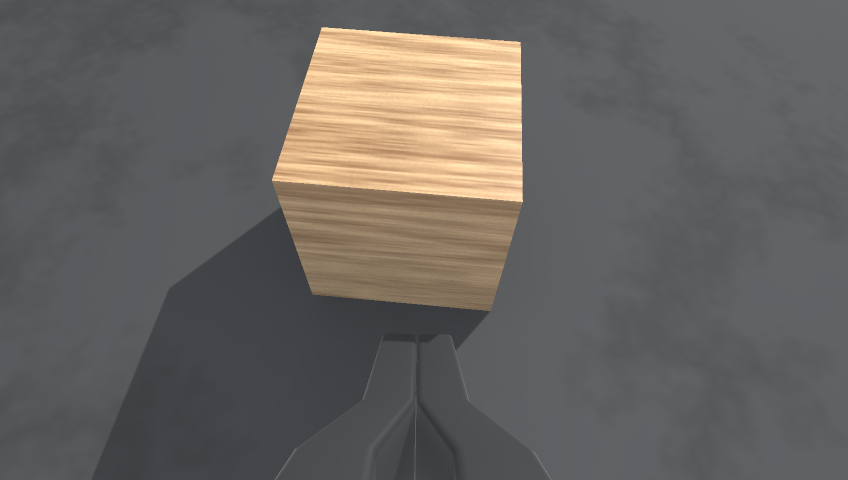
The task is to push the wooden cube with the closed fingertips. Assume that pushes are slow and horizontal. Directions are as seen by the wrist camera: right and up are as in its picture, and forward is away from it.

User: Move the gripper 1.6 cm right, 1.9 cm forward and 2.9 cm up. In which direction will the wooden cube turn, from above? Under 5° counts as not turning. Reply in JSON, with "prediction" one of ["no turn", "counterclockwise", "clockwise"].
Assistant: {"prediction": "counterclockwise"}
